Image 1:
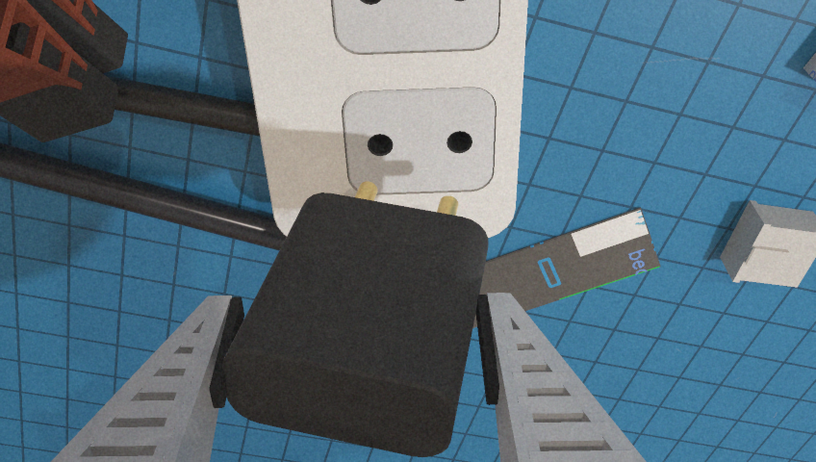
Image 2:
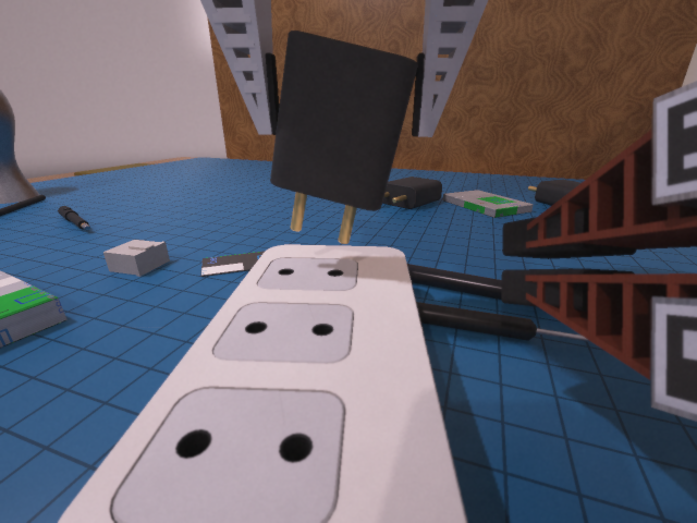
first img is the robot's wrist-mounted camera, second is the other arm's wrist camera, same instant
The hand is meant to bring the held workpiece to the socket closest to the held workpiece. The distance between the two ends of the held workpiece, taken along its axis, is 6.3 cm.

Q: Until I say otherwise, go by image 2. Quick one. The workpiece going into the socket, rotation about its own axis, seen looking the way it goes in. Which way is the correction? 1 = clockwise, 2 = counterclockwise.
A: 2

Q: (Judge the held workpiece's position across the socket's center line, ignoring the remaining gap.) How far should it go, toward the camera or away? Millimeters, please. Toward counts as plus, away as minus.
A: +5.4 mm

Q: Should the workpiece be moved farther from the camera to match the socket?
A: No

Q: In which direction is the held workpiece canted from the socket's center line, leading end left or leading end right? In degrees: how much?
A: Left, 12°

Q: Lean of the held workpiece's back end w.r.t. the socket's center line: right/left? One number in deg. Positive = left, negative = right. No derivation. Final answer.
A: -12

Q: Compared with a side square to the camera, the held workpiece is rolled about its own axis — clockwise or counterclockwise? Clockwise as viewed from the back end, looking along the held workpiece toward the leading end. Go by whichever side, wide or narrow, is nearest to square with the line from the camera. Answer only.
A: Clockwise

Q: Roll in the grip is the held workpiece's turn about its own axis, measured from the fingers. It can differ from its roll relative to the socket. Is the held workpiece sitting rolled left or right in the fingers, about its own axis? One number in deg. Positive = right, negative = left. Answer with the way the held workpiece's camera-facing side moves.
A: -4

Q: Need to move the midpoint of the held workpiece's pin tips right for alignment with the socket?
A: No

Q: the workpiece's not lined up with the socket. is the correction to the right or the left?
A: to the left

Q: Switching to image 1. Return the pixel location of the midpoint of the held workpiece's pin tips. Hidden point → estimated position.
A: (409, 194)

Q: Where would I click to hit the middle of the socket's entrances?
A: (419, 143)

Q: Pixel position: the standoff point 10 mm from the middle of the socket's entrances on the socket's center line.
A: (420, 166)

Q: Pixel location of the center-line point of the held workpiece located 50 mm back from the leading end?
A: (354, 352)

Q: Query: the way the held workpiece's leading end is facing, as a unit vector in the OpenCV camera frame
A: [0.20, -0.61, 0.77]

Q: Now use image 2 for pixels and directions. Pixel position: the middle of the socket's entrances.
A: (310, 272)

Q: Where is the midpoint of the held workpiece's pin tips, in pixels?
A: (319, 236)

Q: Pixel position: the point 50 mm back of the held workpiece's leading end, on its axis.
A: (346, 94)

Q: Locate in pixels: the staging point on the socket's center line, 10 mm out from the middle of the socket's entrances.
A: (309, 248)

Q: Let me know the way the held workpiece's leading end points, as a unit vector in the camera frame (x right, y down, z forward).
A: [-0.22, 0.89, 0.39]

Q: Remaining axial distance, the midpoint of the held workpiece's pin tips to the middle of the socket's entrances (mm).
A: 12.7 mm

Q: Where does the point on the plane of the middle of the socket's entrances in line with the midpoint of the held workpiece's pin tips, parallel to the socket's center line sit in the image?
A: (320, 266)

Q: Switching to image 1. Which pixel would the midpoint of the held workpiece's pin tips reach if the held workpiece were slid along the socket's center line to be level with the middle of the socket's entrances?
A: (408, 165)

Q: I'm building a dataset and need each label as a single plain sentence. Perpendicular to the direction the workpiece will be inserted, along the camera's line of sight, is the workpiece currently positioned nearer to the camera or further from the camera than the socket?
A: It is positioned further from the camera.

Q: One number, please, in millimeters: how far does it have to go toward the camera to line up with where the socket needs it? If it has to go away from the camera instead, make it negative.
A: +6.0 mm
